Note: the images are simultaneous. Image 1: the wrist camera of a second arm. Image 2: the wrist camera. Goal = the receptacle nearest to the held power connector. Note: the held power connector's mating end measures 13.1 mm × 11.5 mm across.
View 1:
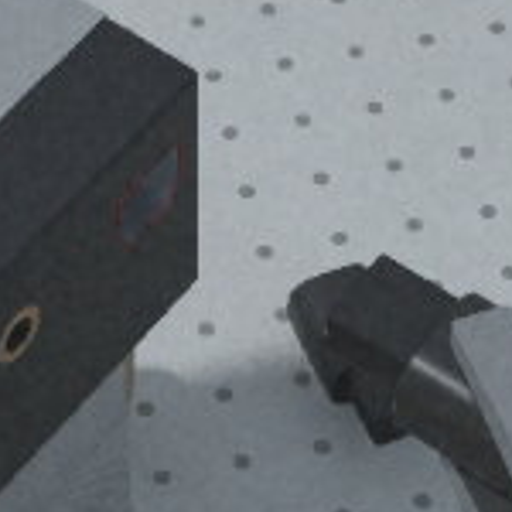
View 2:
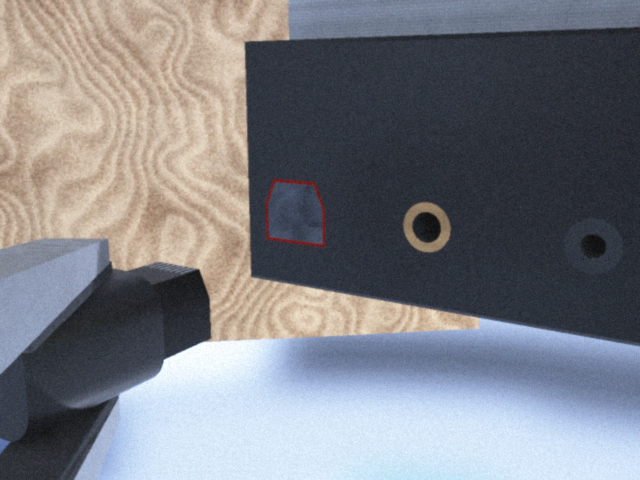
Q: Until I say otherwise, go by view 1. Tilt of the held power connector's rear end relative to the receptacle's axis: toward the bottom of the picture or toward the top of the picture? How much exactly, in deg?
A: 0 degrees
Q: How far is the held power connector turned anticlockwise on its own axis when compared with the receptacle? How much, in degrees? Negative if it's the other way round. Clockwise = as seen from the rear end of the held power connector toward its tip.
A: 0
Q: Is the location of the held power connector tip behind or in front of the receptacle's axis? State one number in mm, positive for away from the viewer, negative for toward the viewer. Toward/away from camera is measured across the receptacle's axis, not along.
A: -8
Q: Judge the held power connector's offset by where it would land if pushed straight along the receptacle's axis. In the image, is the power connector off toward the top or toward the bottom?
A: Top
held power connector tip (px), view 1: (351, 307)
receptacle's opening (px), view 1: (148, 199)
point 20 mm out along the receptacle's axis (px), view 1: (259, 267)
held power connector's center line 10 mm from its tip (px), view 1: (411, 344)
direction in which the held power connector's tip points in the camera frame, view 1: [-0.80, -0.52, 0.31]
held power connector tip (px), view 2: (181, 298)
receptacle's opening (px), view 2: (294, 212)
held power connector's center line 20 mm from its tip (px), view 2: (84, 333)
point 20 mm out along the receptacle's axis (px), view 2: (233, 229)
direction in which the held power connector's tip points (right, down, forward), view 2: [0.54, -0.19, 0.82]
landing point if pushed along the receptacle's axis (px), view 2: (305, 252)
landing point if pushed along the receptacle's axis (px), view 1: (136, 175)
